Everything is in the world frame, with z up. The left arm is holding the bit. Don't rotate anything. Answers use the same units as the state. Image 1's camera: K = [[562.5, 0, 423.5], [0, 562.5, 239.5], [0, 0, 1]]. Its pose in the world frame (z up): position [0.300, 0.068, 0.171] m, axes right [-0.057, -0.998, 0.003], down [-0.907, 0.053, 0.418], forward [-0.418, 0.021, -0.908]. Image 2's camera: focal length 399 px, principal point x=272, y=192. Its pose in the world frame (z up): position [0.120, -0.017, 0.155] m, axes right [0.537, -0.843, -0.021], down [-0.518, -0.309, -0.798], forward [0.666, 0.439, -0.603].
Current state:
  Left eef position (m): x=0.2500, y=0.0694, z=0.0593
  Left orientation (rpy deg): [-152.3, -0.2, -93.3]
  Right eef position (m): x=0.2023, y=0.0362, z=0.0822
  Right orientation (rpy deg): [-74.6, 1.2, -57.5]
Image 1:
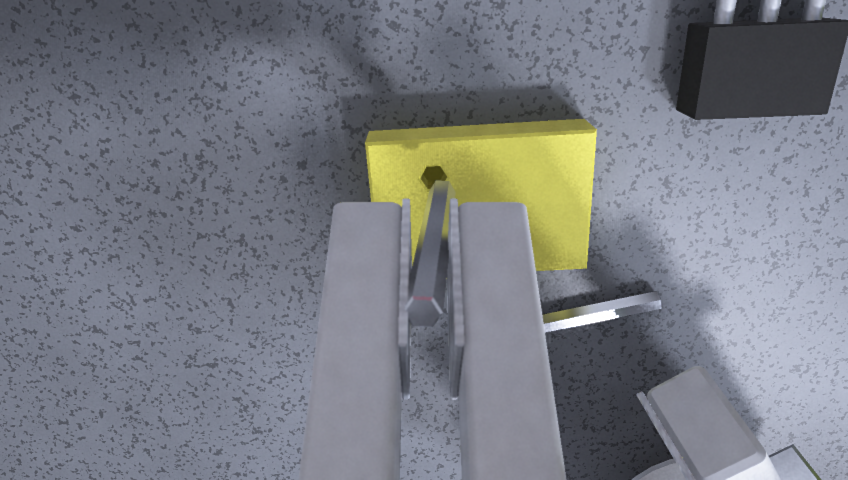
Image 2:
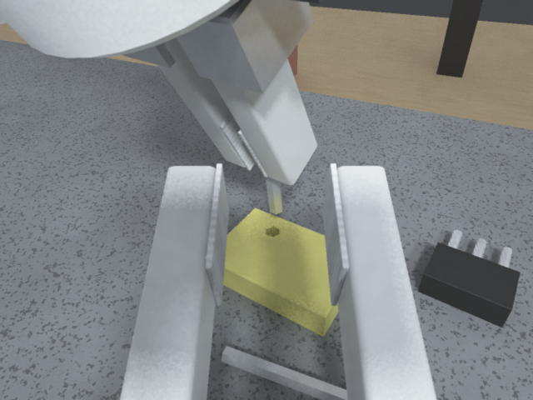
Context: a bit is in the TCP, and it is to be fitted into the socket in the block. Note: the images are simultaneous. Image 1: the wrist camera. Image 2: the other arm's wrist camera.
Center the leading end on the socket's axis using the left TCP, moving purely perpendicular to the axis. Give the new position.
x=0.2491, y=0.0715, z=0.0593
